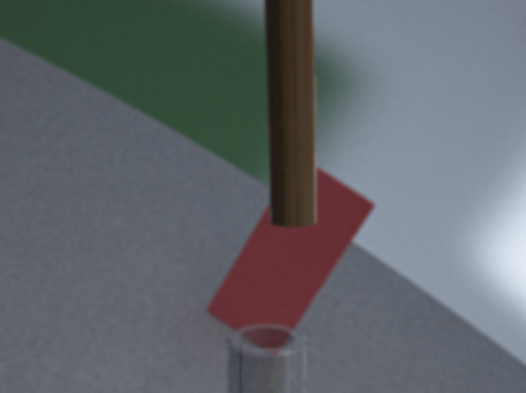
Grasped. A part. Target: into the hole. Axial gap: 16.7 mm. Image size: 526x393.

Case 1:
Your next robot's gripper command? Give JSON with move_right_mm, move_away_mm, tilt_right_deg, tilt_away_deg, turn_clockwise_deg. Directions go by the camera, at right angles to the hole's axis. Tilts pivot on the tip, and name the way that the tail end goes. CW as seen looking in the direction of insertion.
{"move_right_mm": -3.2, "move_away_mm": 2.3, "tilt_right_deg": 2, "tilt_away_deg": -1, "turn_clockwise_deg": 0}
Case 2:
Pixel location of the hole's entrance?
(266, 337)
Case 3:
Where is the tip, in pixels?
(293, 222)
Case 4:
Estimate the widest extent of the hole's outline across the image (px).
53 px
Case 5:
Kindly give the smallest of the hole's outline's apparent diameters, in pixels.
21 px
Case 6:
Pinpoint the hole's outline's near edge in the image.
(266, 348)
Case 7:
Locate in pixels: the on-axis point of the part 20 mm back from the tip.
(290, 61)
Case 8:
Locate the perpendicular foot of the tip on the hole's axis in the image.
(268, 217)
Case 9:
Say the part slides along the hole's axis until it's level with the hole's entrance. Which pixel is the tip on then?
(290, 345)
